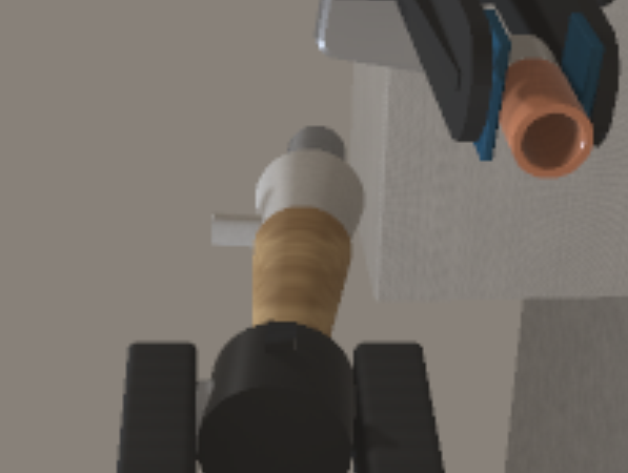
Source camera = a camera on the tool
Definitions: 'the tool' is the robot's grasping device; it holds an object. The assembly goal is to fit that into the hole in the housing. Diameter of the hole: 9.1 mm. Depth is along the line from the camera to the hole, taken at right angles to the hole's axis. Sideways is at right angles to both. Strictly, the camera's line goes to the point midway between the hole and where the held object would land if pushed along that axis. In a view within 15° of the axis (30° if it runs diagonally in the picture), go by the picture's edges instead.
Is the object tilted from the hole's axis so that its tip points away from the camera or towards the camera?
Away
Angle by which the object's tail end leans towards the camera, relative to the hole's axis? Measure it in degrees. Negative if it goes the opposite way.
5
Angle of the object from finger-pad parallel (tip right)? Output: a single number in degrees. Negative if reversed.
6
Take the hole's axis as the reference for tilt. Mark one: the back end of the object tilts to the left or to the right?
left
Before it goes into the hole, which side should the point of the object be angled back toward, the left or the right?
It should be angled back toward the left.
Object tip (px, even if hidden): (316, 151)
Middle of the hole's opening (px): (552, 141)
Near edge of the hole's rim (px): (545, 115)
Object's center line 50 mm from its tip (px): (293, 312)
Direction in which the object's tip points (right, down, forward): [0.11, -0.48, 0.87]
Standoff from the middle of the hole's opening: 2.6 mm
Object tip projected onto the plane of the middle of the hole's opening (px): (315, 144)
